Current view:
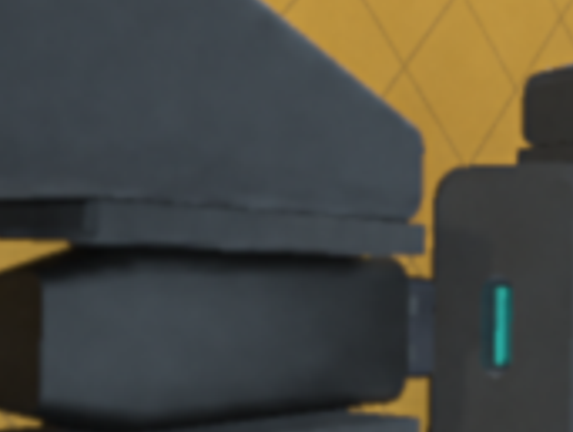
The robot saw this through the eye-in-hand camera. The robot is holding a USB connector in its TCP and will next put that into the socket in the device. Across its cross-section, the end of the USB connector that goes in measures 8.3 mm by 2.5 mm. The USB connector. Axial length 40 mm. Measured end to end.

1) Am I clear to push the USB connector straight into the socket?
Yes. It's lined up and straight, so guide it straight in.
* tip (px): [422, 327]
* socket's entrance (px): [496, 325]
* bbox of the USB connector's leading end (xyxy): [408, 276, 436, 378]
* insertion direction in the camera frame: [0.57, 0.01, 0.82]
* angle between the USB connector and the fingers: 3 deg
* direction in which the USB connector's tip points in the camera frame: [0.57, 0.01, 0.82]
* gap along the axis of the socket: 12 mm
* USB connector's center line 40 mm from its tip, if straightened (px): [16, 339]
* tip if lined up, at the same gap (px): [423, 327]
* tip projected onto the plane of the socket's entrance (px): [495, 325]
